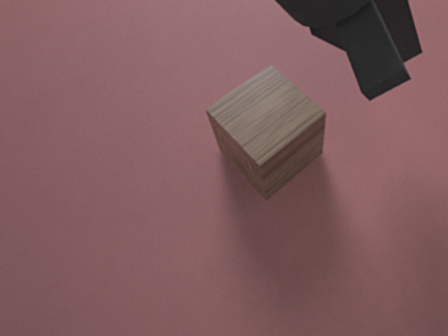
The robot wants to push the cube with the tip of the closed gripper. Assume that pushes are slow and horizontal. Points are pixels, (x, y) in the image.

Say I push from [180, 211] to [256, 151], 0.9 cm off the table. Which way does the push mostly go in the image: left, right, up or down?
right

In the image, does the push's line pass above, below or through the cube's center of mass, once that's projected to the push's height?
Through it

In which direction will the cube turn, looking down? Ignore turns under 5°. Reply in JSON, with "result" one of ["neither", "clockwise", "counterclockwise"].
{"result": "neither"}
